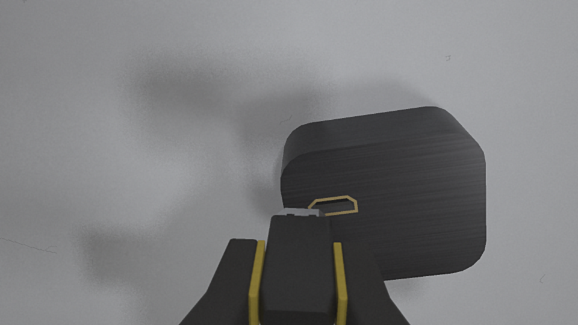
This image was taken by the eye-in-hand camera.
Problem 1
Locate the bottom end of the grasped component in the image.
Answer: (301, 215)

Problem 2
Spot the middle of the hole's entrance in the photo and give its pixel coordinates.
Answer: (332, 206)

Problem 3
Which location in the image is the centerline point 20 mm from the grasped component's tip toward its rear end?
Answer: (299, 253)

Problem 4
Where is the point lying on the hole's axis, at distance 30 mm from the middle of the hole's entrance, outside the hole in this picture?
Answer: (337, 257)

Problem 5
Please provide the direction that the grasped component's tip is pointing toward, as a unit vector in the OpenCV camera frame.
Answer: [0.05, -0.39, 0.92]

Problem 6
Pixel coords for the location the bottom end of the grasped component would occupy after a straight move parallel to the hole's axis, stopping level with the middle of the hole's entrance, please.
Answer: (302, 188)

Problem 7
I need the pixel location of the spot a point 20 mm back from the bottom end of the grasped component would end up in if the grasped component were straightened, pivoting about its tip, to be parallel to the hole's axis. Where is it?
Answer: (300, 253)

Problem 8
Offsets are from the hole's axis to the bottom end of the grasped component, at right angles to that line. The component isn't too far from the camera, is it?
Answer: No, it isn't.

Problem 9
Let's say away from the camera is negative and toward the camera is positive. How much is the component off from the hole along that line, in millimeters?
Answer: +7 mm

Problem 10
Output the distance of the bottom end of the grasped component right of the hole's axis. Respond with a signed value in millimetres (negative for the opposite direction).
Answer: -10

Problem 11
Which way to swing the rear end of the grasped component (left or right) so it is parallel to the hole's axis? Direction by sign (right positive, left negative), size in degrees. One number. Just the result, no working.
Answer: 1

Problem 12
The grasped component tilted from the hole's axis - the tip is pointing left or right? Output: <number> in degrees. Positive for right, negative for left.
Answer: 1

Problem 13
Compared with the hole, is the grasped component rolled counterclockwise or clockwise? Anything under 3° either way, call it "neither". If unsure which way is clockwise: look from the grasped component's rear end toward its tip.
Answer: Clockwise

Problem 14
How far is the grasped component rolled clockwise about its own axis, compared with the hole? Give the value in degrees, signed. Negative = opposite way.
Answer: 10

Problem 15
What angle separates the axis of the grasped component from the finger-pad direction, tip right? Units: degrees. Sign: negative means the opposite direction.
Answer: 1
